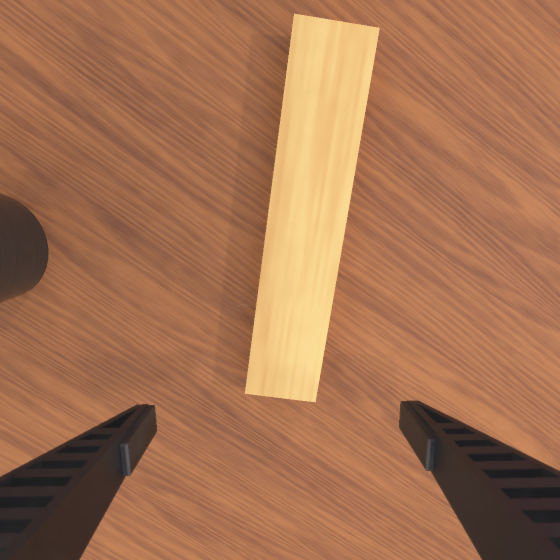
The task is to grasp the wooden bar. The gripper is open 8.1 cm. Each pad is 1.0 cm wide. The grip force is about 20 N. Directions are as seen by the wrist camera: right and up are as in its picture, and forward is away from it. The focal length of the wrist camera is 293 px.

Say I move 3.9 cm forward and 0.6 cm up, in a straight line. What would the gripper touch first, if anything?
Nothing

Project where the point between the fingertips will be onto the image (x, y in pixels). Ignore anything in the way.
(277, 363)

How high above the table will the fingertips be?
2.7 cm
